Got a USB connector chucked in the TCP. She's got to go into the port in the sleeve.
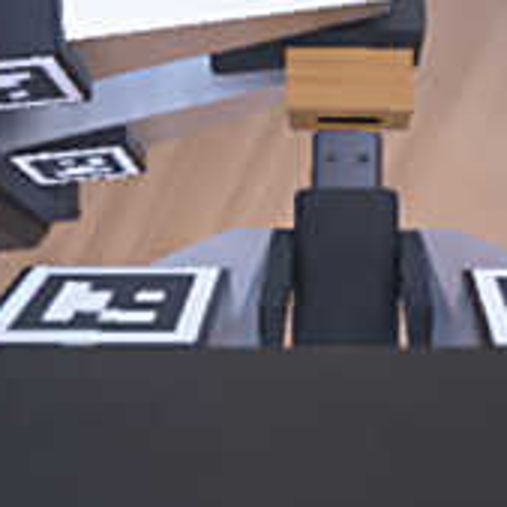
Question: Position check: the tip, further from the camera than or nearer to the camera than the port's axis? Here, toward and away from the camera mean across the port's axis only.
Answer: nearer

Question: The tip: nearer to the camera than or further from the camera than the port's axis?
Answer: nearer
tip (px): (347, 133)
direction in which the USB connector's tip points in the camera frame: [0.00, -0.97, 0.23]
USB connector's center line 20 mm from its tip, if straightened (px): (345, 303)
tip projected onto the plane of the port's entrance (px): (347, 88)
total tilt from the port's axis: 0.0 deg
